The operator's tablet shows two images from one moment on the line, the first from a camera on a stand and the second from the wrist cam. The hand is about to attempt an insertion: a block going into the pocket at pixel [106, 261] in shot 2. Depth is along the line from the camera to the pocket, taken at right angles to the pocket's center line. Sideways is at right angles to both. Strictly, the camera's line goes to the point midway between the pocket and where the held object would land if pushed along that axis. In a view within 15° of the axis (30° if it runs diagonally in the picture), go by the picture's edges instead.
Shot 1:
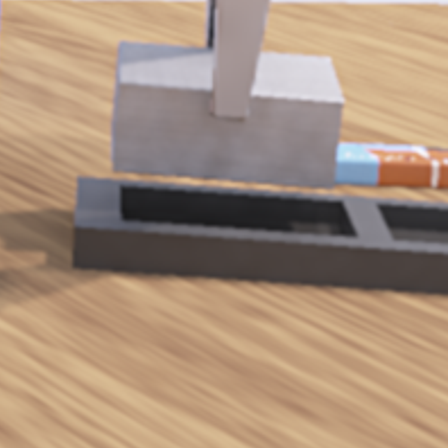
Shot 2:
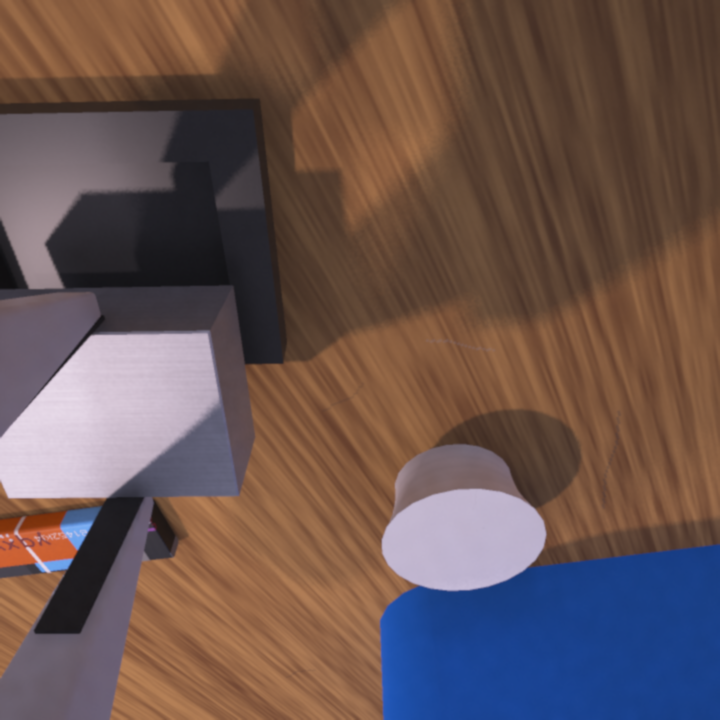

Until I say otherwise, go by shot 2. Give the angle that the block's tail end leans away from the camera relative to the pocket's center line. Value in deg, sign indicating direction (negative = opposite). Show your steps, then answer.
Leading end at [136, 367]
20 mm back along its center line: [100, 421]
If it were straight, that would be at [104, 429]
The difference has a component of 4.9 px toward the camera
At about 3.71 px/mm, that's 4.9 / 3.71 = 1.3 mm
Its tail end leans asin(1.3 / 20) = 4° that way, so its leading end points away from the camera
Answer: -4
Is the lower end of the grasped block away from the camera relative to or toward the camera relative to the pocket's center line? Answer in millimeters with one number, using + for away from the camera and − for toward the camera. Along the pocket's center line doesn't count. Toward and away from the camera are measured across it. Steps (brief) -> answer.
Shot 2: leading end at [136, 367], pocket at [106, 261]
Shot 1: leading end at [219, 157], pocket at [235, 210]
Let g be the gap along the axis, d the offset away from shot 2's camera, and s the offset to the right in shot 2
s ≈ 16.5 mm
In shot 2 it looks 15.3 mm out along the axis: 0.57 g + 0.82 d - 0.09 s = 15.3
In shot 1 it looks 11.6 mm out along the axis: 0.98 g + 0.16 d + 0.11 s = 11.6
Solving: g = 7.5 mm, d = 15.3 mm
Answer: 15.3
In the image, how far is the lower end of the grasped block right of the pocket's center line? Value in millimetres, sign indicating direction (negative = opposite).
16.5
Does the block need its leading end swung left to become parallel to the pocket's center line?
Yes
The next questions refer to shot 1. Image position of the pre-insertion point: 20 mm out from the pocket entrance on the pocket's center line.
[242, 120]
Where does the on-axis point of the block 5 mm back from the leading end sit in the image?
[221, 135]
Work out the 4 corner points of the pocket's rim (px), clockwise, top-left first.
[119, 185], [342, 200], [359, 237], [120, 220]
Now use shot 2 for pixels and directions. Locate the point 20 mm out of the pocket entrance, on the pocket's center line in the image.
[67, 310]
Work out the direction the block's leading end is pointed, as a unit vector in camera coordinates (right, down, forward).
[0.01, -0.51, 0.86]
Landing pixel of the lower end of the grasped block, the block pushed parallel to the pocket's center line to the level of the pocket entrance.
[146, 348]
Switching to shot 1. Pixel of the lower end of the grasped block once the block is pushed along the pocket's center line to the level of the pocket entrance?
[216, 190]
